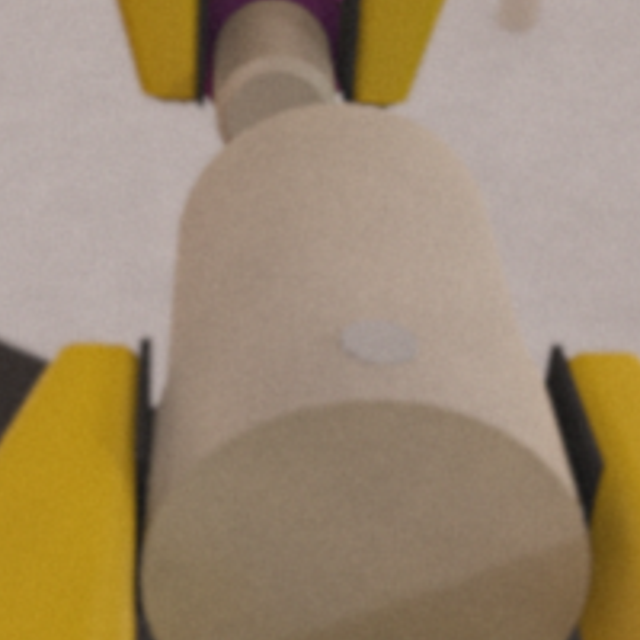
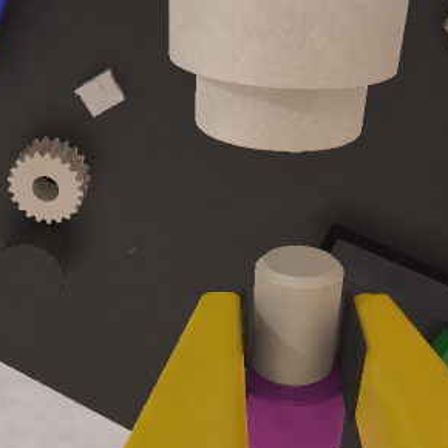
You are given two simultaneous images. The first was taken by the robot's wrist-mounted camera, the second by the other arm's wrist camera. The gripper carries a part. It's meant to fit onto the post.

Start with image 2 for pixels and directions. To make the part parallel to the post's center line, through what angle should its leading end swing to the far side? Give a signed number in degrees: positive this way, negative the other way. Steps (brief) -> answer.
Leading end at (278, 125)
10 mm back along its center line: (283, 53)
If it were straight, that would be at (282, 53)
The difference has a component of 0.1 px to the near side
At about 1.44 px/mm, that's 0.1 / 1.44 = 0.1 mm
Its rear end leans asin(0.1 / 10) = 1° that way, so its leading end points to the far side
So: -1
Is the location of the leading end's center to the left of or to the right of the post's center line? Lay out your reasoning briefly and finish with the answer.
Leading end at (278, 125), post at (300, 260)
Gap along the axis ≈ 21.9 mm
Pushed straight on, it lands at (270, 258)
Its miss has a component of 30.0 px left
Scale that way ≈ 6.01 px/mm
Offset = 30.0 / 6.01 = 5.0 mm
So: Left
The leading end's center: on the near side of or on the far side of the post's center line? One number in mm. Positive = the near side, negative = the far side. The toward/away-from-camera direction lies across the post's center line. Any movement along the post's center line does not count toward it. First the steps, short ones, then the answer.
Image 2: leading end at (278, 125), post at (300, 260)
Image 1: leading end at (328, 211), post at (276, 119)
Let g be the gap along the axis, d the offset away from image 2's camera, and s the offset to the right in image 2
s ≈ -5.0 mm
In image 2 it looks 19.7 mm out along the axis: 0.9 g + 0.43 d + 0.01 s = 19.7
In image 1 it looks 10.1 mm out along the axis: 0.41 g + 0.89 d - 0.22 s = 10.1
Solving: g = 21.9 mm, d = 0.0 mm
So: 0.0
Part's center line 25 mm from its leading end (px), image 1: (339, 330)
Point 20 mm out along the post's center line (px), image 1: (282, 195)
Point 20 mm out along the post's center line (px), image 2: (310, 139)
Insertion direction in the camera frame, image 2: [-0.03, 0.82, 0.57]
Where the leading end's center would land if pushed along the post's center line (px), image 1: (317, 126)
